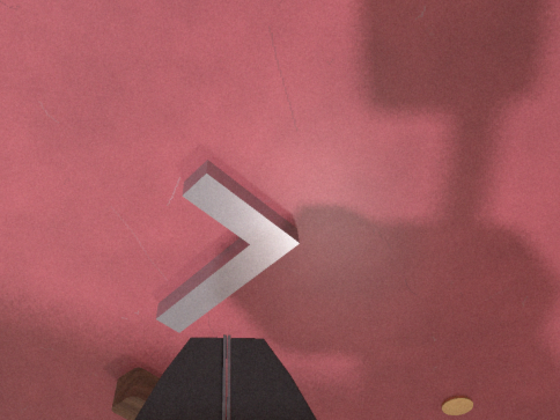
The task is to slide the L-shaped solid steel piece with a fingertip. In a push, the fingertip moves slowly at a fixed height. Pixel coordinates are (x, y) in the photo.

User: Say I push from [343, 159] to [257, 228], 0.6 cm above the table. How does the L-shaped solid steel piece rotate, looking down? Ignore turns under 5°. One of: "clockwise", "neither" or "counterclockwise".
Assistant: neither
